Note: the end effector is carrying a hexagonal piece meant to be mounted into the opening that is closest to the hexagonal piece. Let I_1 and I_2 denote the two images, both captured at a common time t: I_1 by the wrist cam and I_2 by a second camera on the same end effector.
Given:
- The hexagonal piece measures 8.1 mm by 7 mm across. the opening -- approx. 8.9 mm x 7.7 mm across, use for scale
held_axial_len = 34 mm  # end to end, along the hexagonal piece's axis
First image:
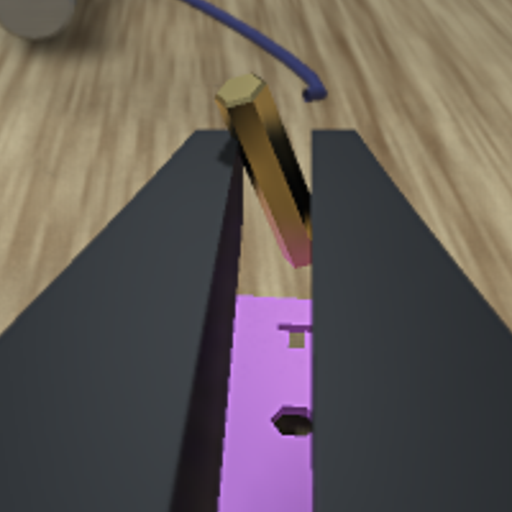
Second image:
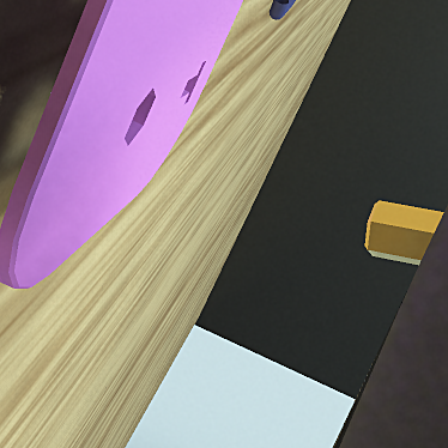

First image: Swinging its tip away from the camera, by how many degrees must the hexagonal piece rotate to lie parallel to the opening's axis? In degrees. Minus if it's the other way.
-14

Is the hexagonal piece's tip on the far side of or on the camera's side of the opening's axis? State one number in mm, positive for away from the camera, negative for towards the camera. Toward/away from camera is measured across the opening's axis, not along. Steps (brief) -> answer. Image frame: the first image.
The first image: tip at (307, 253), opening at (294, 420)
The second image: tip at (371, 227), opening at (140, 117)
Let g be the gap along the axis, d the offset away from the first image's camera, and s the offset to the right in the first image
s ≈ 0.0 mm
In the first image it looks 26.7 mm out along the axis: 0.76 g + 0.65 d = 26.7
In the second image it looks 33.9 mm out along the axis: 0.98 g + 0.19 d + 0.06 s = 33.9
Solving: g = 34.4 mm, d = 0.8 mm
Final answer: +0.8

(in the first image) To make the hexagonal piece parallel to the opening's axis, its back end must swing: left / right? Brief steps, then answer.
Tip at (307, 253)
30 mm back along its center line: (248, 111)
If it were straight, that would be at (320, 83)
The difference has a component of 68.2 px left
At about 6.71 px/mm, that's 68.2 / 6.71 = 10.2 mm
Its back end leans asin(10.2 / 30) = 20° that way, so its tip points right
Final answer: Right

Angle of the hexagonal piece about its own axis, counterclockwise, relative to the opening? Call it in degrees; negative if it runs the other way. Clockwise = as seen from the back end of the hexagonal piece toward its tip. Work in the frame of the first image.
0

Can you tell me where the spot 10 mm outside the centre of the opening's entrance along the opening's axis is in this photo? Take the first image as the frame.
(298, 375)

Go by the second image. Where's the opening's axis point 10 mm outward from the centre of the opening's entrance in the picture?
(209, 150)

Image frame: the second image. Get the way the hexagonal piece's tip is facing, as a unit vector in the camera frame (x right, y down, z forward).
[-0.97, -0.17, 0.20]

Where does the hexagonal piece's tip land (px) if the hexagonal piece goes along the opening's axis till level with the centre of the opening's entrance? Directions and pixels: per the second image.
(143, 115)

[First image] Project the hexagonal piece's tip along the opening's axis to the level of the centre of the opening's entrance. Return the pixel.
(294, 416)

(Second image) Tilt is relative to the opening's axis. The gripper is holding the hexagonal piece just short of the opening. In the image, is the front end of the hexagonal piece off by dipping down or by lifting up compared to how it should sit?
down

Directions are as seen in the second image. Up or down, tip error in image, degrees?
Down 15°
